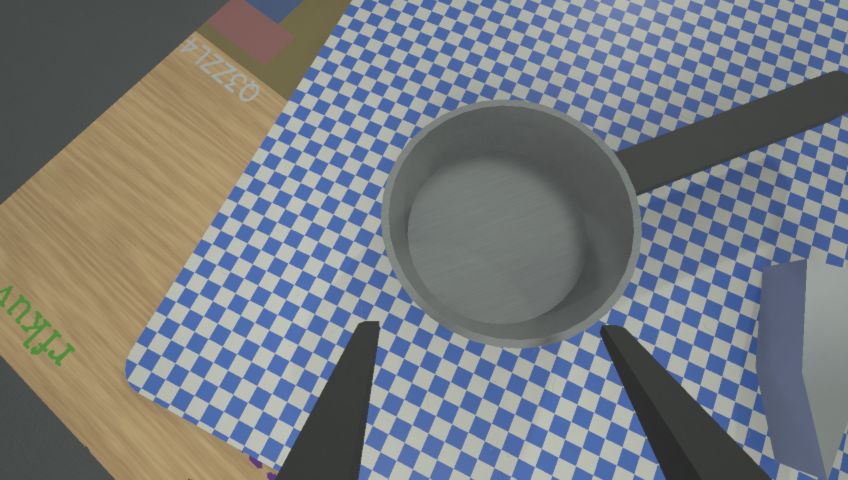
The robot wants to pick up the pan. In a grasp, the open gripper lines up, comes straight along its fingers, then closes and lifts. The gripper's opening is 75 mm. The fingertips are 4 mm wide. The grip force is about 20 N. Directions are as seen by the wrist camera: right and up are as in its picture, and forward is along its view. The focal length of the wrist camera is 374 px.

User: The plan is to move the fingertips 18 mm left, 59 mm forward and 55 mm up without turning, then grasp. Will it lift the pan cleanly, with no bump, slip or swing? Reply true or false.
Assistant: false

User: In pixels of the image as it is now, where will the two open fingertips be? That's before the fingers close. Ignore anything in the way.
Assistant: (358, 187) and (509, 189)

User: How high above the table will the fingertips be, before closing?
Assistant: 25 mm
